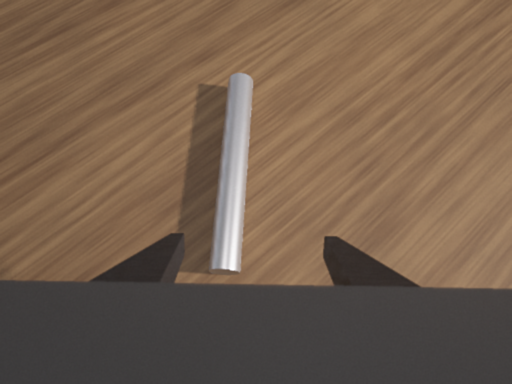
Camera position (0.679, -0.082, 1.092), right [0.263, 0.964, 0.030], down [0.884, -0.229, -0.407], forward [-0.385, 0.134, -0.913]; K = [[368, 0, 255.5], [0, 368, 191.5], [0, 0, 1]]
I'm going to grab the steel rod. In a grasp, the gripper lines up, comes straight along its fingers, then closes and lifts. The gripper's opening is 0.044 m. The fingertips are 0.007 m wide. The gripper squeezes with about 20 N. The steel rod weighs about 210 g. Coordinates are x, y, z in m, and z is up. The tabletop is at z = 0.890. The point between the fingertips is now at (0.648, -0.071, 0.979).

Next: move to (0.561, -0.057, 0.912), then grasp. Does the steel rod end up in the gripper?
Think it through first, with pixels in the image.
Open fingertips: (195, 128) and (271, 130)
Their height above the table: 0.022 m
Way in: clear.
Between the pads: nothing. They close 0.004 m short of it.
Answer: No.
